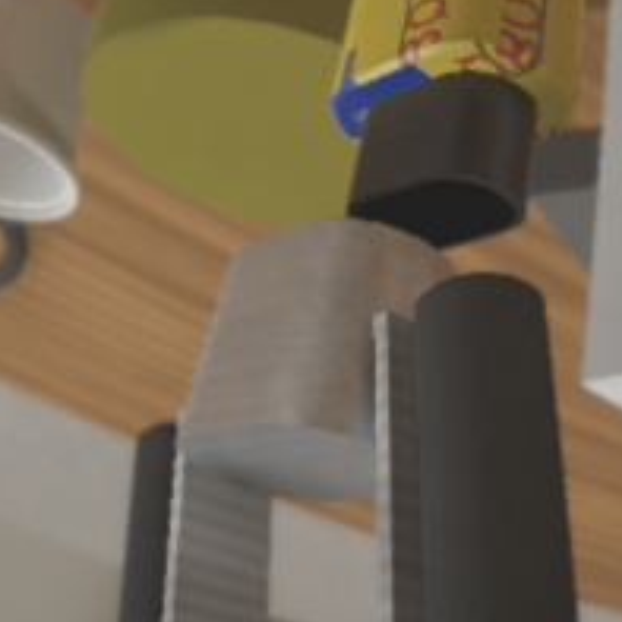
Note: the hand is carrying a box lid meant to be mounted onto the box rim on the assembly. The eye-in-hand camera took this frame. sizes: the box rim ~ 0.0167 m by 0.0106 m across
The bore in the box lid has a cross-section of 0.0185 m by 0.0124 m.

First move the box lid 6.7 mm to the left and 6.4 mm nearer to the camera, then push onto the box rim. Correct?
Not yet. That move goes the wrong way. Swing the box lid's back end 2.1° to the right and 2.2° further from the camera, pivoting on its leading end. Move the box lid 6.7 mm to the right and 6.4 mm nearer to the camera. Then slide it straight on.
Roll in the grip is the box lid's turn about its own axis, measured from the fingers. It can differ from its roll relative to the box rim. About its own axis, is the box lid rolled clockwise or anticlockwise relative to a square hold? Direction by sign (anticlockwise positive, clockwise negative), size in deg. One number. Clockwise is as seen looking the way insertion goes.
-0.9
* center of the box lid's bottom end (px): (344,272)
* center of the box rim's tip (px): (434,216)
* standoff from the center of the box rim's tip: 3.7 mm
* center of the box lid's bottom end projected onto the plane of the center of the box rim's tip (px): (351,235)
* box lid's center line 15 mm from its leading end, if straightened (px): (311,431)
